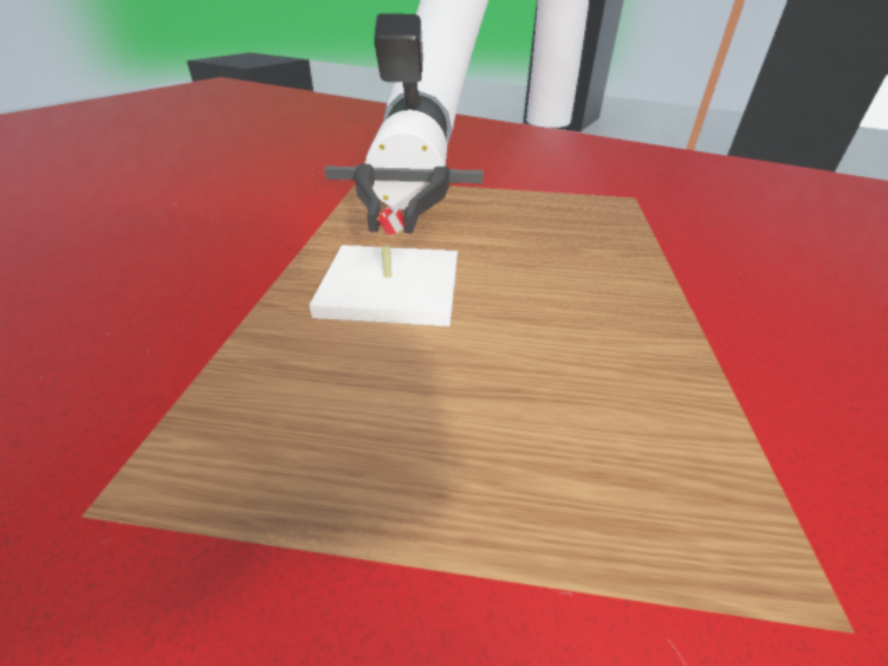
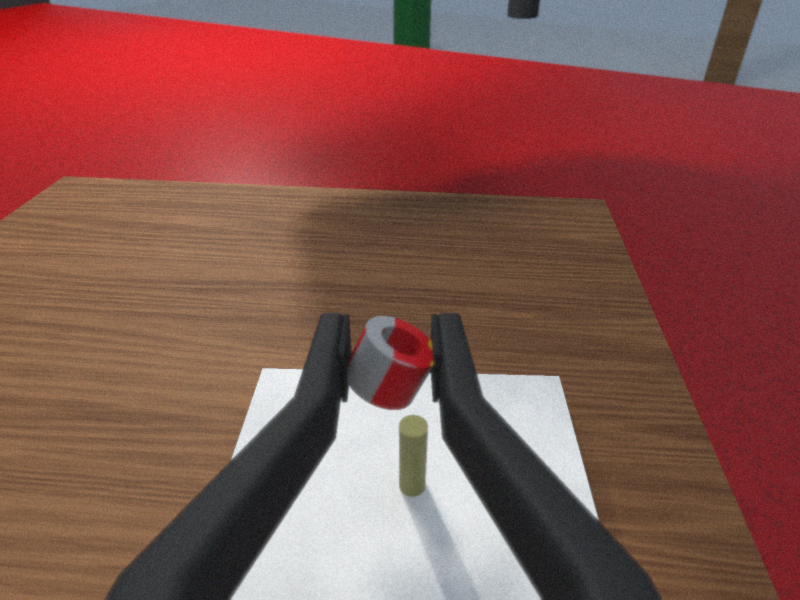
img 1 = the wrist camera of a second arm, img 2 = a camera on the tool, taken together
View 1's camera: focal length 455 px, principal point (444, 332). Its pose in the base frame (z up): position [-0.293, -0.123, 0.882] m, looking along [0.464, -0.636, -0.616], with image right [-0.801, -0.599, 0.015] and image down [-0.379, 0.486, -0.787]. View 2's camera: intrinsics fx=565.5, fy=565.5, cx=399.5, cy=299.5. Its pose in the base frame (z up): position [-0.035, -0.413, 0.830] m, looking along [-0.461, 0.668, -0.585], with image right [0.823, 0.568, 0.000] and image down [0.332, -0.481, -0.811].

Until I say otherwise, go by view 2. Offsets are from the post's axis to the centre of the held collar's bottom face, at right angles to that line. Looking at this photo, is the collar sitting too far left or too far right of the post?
It's sitting too far left.
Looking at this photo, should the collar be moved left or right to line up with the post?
It should be moved right.
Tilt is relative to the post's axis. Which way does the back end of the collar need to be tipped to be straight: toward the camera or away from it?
The back end needs to be tipped toward the camera.
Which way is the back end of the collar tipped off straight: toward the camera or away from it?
The back end is tipped away from the camera.
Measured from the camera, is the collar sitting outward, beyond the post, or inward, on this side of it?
Inward
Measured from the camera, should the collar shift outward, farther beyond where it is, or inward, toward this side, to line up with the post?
Outward
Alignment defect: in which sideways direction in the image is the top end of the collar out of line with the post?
Right
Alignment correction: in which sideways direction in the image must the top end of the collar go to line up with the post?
Left
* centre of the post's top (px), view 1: (385, 248)
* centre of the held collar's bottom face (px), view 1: (395, 227)
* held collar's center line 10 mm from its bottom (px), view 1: (389, 215)
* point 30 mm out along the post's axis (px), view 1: (383, 208)
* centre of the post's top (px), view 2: (413, 425)
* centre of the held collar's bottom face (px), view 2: (378, 383)
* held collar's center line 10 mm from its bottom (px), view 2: (397, 348)
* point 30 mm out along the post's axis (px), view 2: (415, 326)
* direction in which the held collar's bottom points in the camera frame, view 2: [-0.42, 0.79, 0.44]
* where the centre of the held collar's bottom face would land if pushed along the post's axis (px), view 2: (380, 431)
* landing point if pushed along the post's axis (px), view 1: (397, 247)
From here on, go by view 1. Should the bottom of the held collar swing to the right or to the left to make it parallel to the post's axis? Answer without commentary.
left
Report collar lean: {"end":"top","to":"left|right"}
{"end":"top","to":"left"}
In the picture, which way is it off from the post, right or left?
right
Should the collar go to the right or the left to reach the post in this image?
The left
